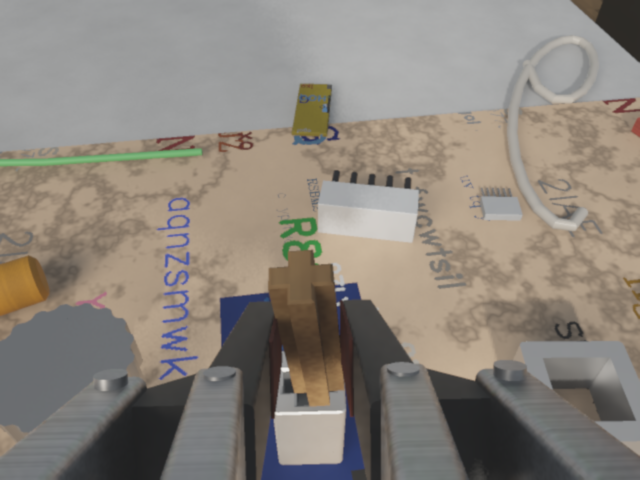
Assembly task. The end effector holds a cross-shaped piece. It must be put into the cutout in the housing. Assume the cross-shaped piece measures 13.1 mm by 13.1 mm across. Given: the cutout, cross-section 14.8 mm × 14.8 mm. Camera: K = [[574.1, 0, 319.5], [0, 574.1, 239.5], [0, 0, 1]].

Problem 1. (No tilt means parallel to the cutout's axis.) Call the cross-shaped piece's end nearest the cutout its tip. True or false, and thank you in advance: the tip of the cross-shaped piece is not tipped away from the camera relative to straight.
False

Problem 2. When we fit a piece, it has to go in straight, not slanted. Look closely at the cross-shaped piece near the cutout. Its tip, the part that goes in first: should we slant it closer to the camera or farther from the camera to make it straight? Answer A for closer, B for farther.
A

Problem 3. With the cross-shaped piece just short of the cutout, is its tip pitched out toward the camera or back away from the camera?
Back away from the camera

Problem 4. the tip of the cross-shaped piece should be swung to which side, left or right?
left

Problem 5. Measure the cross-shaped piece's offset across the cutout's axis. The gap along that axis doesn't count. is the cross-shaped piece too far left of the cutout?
no

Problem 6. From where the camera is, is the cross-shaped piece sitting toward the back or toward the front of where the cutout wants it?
front

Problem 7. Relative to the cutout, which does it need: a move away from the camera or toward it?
away

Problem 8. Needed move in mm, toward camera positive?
-5.7 mm
